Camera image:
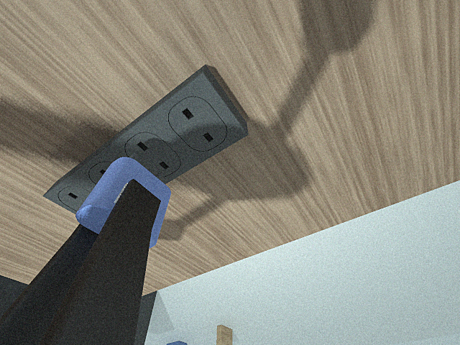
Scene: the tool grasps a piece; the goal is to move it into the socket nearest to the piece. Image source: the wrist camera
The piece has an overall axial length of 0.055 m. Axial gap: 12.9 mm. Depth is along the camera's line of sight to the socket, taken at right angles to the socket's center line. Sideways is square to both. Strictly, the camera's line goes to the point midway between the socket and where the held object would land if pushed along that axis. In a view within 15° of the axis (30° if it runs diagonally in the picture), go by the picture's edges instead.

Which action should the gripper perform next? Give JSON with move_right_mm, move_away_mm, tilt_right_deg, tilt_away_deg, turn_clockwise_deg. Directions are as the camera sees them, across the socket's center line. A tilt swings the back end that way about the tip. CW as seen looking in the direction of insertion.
{"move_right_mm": -0.1, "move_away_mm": -0.1, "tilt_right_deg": 0, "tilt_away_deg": -1, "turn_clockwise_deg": 0}
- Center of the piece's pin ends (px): (148, 166)
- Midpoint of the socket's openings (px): (153, 156)
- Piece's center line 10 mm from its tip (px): (144, 175)
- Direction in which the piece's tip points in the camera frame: [-0.02, -0.63, 0.78]
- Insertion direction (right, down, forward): [-0.02, -0.62, 0.78]
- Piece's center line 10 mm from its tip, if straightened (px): (144, 175)
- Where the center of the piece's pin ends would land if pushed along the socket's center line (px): (153, 156)
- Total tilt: 1°
